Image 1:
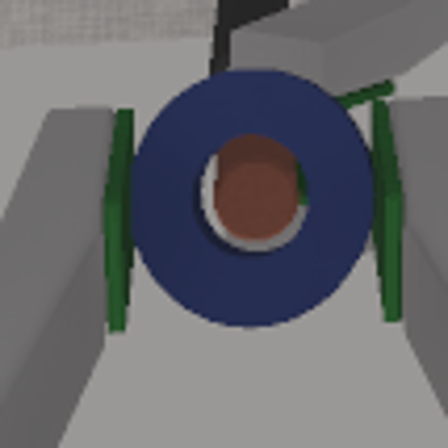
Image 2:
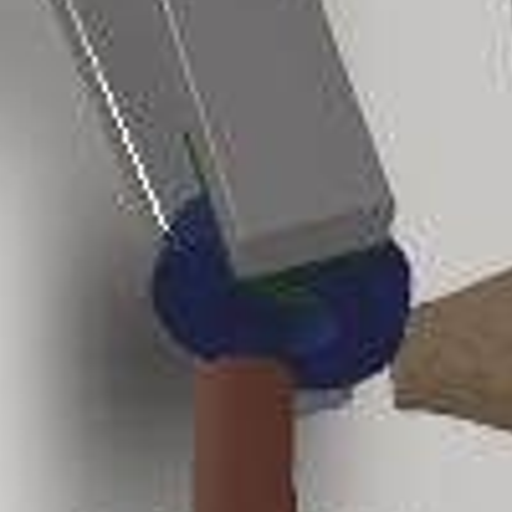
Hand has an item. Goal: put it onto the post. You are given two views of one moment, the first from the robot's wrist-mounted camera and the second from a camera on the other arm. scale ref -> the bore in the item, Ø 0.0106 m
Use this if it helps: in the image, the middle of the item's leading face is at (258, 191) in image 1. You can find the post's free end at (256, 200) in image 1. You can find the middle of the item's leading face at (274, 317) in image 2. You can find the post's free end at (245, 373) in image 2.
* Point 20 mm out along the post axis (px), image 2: (248, 168)
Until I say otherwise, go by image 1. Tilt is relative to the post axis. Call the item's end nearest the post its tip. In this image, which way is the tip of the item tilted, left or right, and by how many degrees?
Right, 8 degrees
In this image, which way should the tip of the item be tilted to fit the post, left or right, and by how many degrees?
Left, 8 degrees
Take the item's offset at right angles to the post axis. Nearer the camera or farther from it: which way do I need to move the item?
Farther from it.
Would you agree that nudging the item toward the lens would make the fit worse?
Yes
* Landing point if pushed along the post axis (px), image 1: (257, 175)
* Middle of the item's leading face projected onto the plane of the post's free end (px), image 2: (274, 373)
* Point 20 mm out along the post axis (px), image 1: (257, 273)
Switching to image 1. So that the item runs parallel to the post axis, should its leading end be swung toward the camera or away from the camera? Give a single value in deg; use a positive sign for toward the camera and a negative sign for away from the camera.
13
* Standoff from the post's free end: 5.2 mm
